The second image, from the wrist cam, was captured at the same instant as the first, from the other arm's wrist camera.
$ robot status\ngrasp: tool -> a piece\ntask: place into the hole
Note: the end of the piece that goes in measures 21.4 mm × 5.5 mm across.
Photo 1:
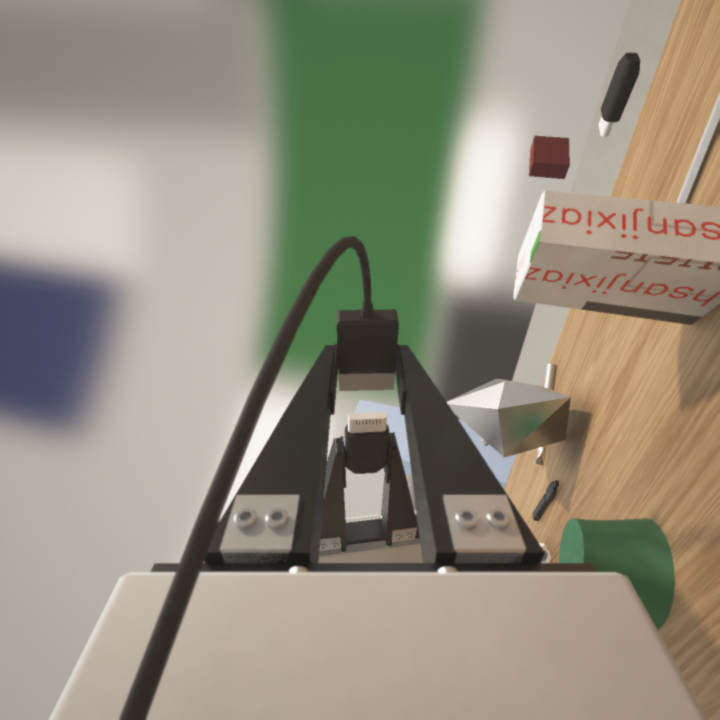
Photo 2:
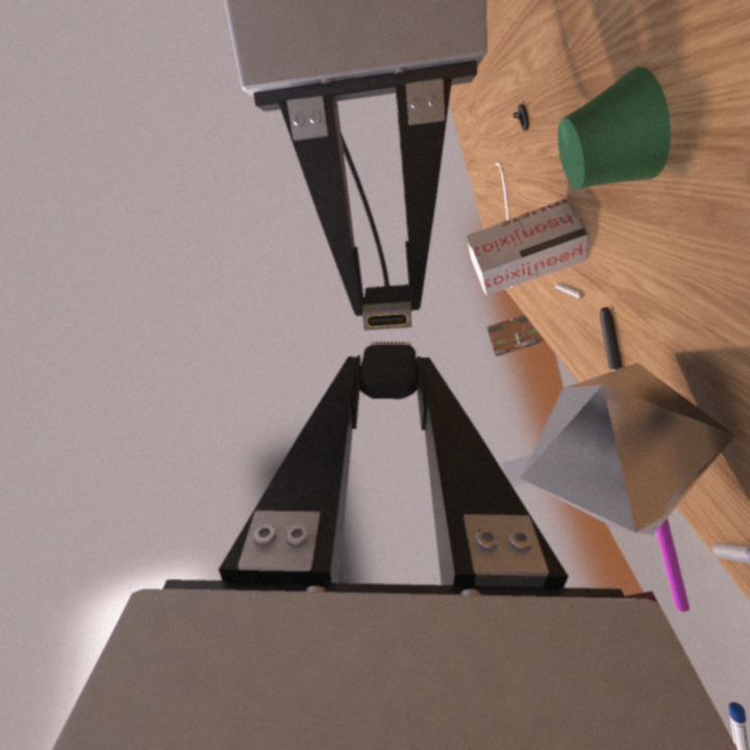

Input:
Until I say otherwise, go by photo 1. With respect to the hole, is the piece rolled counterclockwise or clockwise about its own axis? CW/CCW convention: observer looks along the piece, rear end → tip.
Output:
clockwise
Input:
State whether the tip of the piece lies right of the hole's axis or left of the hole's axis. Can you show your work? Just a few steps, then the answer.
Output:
Tip at [367, 415], hole at [366, 382]
Gap along the axis ≈ 27.0 mm
Pushed straight in, it lands at [368, 379]
Its miss has a component of 2.6 px right
Scale that way ≈ 2.0 px/mm
Offset = 2.6 / 2.0 = 1.3 mm
=> right
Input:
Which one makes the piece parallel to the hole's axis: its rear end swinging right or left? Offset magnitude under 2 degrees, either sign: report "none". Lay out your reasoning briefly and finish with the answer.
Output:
Tip at [367, 415]
30 mm back along its center line: [365, 452]
If it were straight, that would be at [366, 449]
The difference has a component of 0.8 px left
At about 1.7 px/mm, that's 0.8 / 1.7 = 0.5 mm
Its rear end leans asin(0.5 / 30) = 1° that way, so its tip points right
=> none
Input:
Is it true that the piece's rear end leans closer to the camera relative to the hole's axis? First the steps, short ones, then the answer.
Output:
Tip at [367, 415]
30 mm back along its center line: [365, 452]
If it were straight, that would be at [366, 449]
The difference has a component of 2.9 px closer to the camera
At about 1.39 px/mm, that's 2.9 / 1.39 = 2.1 mm
Its rear end leans asin(2.1 / 30) = 4° that way, so its tip points farther from the camera
=> yes
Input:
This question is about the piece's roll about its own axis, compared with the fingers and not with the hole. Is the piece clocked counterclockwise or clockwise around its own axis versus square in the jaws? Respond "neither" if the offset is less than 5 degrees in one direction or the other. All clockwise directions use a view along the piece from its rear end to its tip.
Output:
neither
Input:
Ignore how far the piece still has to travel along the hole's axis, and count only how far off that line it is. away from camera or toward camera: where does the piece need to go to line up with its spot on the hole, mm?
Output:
toward camera, 2.3 mm
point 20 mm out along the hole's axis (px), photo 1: [365, 410]
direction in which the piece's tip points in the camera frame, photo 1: [0.02, -0.80, -0.60]
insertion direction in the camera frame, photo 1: [0.01, -0.75, -0.66]
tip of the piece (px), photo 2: [390, 346]
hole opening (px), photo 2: [387, 320]
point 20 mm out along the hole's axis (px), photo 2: [387, 336]
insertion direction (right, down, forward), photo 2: [0.03, -0.52, 0.85]
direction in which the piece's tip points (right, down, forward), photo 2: [0.05, -0.46, 0.89]
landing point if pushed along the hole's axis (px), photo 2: [390, 323]
